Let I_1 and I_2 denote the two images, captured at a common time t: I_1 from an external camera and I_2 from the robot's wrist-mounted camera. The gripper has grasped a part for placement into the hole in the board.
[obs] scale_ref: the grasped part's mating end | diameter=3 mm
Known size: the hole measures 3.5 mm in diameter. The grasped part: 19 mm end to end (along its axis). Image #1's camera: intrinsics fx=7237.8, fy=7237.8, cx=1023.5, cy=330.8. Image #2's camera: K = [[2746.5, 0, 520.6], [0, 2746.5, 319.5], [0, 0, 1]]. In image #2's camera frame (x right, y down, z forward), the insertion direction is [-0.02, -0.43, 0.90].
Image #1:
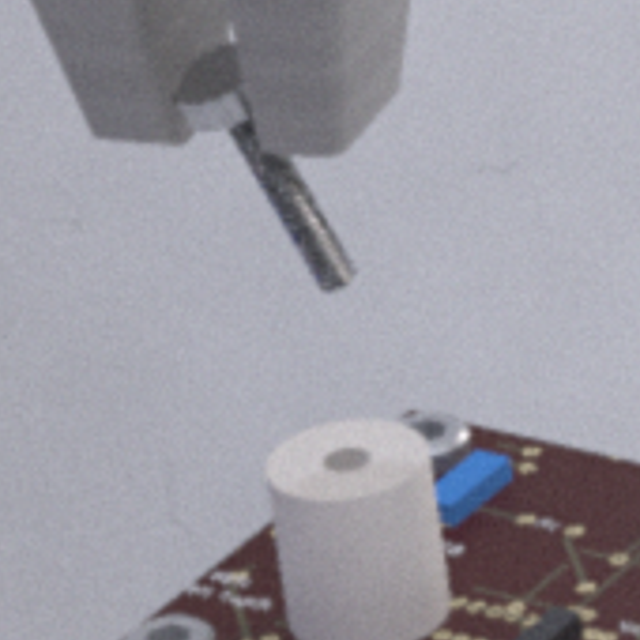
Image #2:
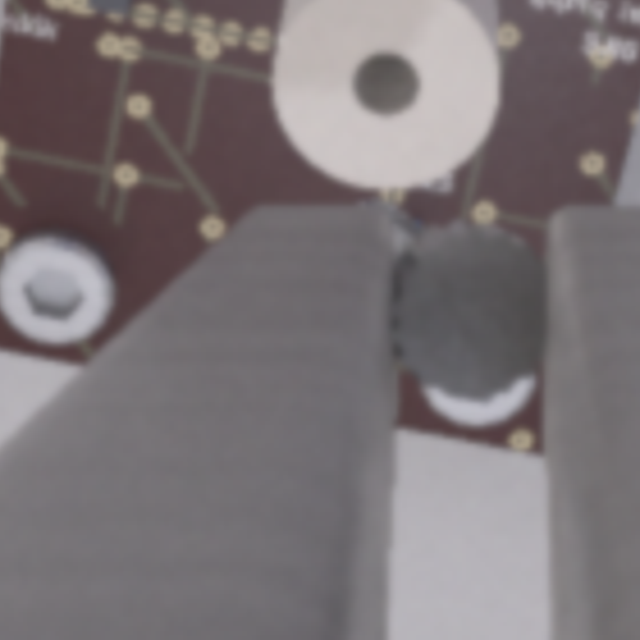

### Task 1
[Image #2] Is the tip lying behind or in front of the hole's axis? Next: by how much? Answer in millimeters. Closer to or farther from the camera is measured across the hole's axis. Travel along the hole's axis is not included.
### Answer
2.3 mm behind
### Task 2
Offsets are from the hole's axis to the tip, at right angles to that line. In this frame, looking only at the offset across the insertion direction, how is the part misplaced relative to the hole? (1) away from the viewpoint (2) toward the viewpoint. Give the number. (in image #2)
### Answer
1
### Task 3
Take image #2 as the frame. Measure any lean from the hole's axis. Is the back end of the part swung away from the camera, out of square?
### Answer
No
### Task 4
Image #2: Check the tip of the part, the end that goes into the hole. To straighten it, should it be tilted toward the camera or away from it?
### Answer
Toward the camera
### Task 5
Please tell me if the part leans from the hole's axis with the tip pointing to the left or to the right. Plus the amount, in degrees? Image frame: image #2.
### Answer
14 degrees left
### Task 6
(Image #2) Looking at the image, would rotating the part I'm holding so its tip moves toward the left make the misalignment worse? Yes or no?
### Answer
Yes
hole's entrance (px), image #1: (347, 459)
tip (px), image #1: (338, 280)
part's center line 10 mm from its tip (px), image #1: (276, 173)
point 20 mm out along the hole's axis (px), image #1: (310, 212)
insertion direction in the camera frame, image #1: [0.08, 0.88, 0.48]
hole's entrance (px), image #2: (386, 84)
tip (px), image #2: (374, 229)
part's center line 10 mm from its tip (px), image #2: (424, 271)
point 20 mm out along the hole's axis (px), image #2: (374, 241)
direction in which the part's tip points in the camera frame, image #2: [-0.27, -0.22, 0.94]
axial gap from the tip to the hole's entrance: 13.3 mm
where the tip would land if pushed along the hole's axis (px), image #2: (382, 126)
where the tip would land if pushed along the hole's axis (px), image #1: (362, 443)
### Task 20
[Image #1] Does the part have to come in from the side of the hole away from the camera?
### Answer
Yes
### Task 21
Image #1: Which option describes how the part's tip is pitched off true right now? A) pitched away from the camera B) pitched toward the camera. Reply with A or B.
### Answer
A
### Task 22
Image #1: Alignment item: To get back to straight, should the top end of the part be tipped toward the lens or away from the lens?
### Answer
The top end should be tipped 4° away from the lens.
